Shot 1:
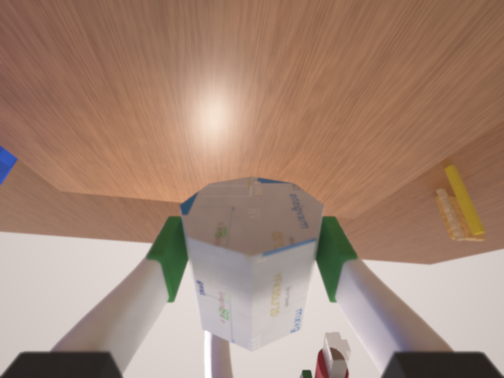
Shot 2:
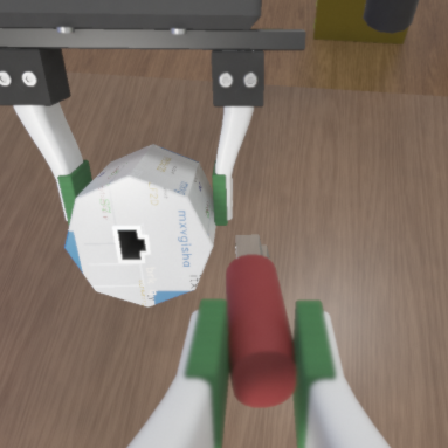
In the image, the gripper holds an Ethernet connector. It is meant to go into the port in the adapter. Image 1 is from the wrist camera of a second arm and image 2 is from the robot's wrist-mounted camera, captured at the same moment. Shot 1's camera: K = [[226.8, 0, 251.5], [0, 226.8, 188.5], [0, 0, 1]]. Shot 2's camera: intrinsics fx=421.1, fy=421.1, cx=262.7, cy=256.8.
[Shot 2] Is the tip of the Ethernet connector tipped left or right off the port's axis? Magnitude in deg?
Left, 3°
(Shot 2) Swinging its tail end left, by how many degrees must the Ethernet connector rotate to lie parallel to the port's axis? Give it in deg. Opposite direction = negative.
3
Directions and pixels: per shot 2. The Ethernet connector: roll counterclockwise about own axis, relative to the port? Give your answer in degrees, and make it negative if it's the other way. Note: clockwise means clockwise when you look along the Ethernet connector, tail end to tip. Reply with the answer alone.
0
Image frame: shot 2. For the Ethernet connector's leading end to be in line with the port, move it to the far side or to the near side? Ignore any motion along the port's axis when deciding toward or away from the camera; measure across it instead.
Far side
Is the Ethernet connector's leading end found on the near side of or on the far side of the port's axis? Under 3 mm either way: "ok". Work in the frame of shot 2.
Near side
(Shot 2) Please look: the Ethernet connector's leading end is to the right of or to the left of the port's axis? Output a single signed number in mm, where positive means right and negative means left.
36
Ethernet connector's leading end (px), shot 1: (336, 345)
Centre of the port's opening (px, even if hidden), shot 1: (244, 290)
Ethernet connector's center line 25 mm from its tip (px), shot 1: (330, 375)
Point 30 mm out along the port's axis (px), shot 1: (245, 332)
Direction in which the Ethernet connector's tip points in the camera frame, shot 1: [-0.05, -0.89, -0.44]
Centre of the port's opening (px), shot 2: (129, 245)
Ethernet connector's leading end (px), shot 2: (247, 252)
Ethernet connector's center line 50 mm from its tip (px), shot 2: (264, 378)
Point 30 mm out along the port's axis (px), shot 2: (104, 293)
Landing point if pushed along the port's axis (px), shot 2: (246, 219)
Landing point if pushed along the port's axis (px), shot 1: (346, 309)
